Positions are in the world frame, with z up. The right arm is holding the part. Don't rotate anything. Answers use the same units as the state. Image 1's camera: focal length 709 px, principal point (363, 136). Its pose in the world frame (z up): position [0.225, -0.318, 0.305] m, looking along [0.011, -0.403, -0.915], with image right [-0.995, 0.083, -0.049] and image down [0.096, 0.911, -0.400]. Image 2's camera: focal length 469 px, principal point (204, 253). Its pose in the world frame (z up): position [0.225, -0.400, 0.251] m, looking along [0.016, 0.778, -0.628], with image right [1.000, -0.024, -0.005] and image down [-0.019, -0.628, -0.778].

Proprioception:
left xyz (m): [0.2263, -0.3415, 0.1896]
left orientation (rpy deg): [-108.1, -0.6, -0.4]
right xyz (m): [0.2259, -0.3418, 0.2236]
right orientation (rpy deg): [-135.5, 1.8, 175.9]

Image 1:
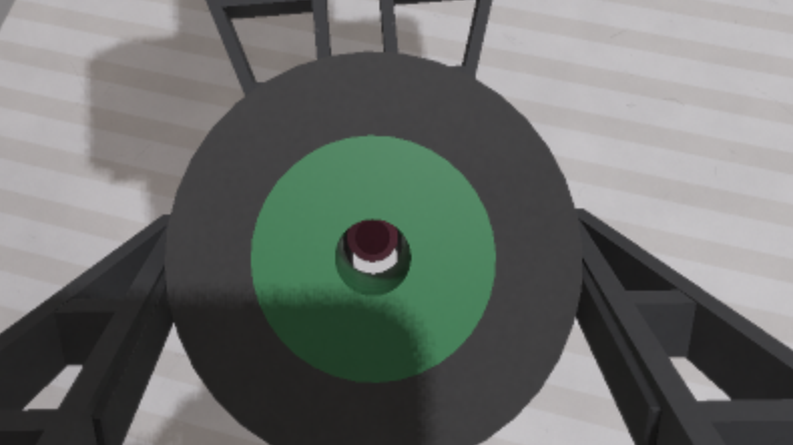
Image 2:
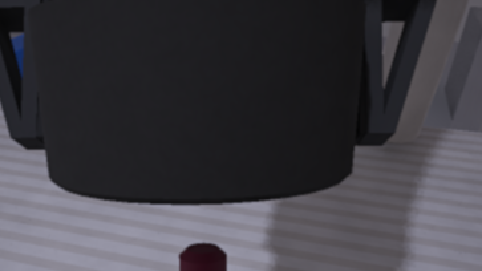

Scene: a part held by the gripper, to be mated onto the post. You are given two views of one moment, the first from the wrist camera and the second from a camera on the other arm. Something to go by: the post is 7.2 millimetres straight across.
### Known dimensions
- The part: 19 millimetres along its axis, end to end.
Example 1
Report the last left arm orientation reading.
[-108.1, -0.6, -0.4]
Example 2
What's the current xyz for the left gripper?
[0.2263, -0.3415, 0.1896]
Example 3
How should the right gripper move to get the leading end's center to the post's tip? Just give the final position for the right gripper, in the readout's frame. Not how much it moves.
[0.2260, -0.3455, 0.2129]
